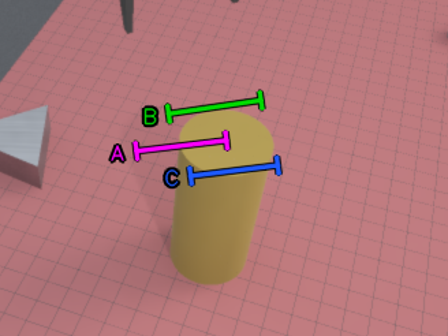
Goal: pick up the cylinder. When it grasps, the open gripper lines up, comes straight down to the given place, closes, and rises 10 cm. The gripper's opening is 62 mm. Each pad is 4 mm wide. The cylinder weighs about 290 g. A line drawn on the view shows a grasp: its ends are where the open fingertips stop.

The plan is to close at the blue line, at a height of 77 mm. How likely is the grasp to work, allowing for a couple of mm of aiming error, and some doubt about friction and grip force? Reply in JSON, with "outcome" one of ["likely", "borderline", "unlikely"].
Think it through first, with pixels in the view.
Open fingertips: (190, 176) and (277, 165)
Way in: a finger hits the cylinder at (194, 133).
Answer: {"outcome": "unlikely"}
